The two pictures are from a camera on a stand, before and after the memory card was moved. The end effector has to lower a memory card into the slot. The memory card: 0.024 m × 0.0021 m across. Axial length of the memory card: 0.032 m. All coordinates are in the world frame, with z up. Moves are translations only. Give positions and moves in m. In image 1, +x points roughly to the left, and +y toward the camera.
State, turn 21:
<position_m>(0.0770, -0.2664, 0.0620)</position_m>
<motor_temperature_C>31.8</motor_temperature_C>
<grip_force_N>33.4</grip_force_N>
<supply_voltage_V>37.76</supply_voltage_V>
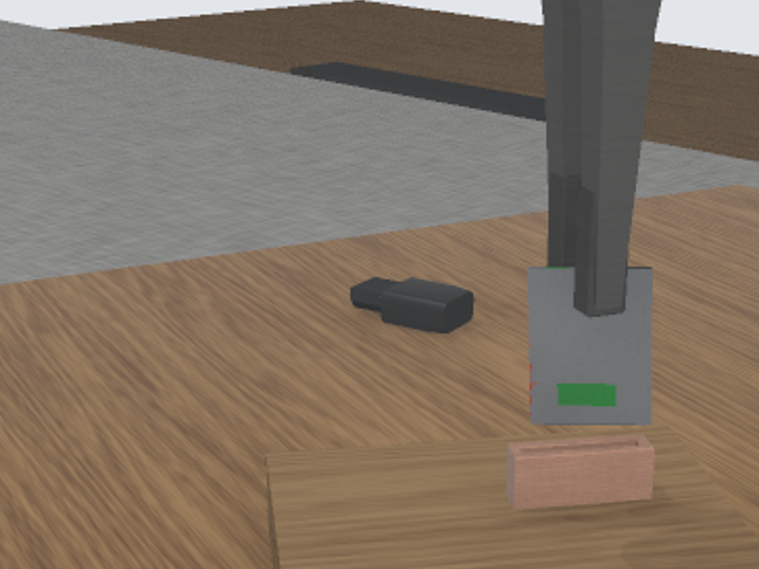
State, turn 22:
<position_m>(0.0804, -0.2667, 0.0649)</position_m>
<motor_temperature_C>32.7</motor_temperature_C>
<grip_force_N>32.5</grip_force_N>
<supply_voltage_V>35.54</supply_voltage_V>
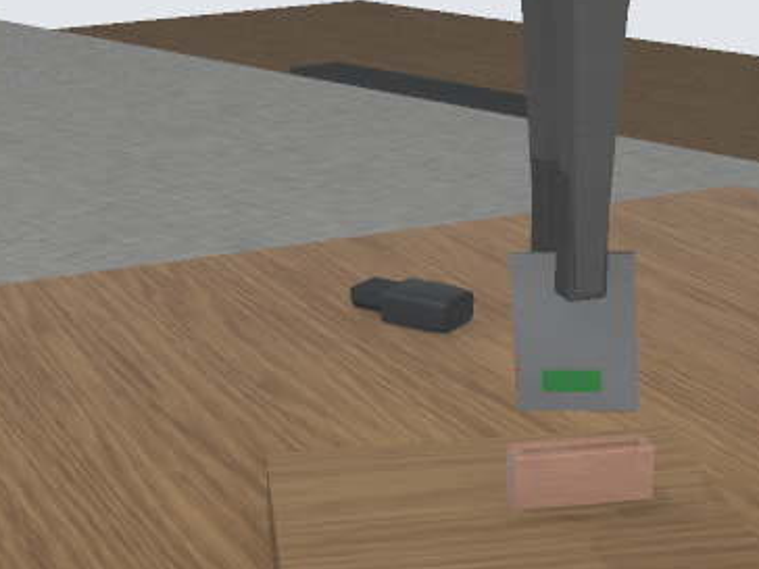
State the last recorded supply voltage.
35.54 V
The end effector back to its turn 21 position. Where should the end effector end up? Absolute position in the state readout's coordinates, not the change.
(0.0770, -0.2664, 0.0620)
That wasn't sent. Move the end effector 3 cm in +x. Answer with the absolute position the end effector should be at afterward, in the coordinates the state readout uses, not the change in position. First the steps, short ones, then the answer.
Now at (0.0804, -0.2667, 0.0649)
Move by (0.0300, 0.0000, 0.0000)
x: 0.0804 + 0.0300 = 0.1104
y: -0.2667 + 0.0000 = -0.2667
z: 0.0649 + 0.0000 = 0.0649
So: (0.1104, -0.2667, 0.0649)
